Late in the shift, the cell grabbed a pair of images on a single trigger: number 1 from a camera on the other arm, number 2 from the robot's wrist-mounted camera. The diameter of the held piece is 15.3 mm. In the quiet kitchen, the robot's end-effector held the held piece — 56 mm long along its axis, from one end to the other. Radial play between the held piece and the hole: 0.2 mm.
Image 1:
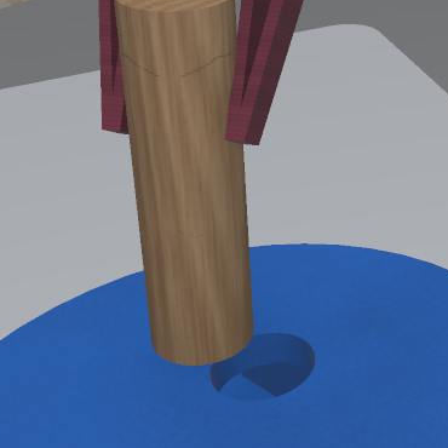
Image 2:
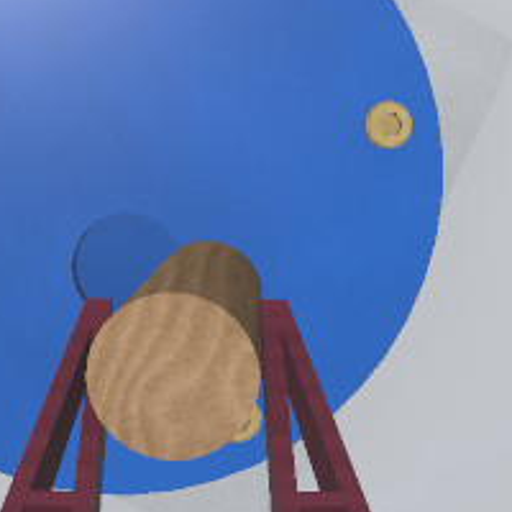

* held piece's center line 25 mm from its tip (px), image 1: (191, 194)
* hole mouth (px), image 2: (127, 268)
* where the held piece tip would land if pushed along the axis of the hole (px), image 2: (207, 293)
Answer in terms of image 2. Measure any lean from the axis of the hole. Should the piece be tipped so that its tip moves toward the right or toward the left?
Its tip should move toward the left.
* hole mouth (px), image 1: (263, 365)
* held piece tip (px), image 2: (207, 294)
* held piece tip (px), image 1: (203, 333)
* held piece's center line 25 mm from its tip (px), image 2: (195, 322)
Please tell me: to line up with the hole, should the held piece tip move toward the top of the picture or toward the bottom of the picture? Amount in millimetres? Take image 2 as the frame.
3.6 mm up
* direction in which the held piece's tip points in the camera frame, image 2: [0.08, 0.08, 0.99]
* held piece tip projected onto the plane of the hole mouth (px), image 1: (204, 342)
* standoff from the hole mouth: 1.7 mm
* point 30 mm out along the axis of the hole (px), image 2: (112, 288)
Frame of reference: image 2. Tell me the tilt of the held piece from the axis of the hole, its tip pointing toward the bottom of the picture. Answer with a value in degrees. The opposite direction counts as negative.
-2
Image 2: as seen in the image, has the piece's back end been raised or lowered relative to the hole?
it's been lowered.
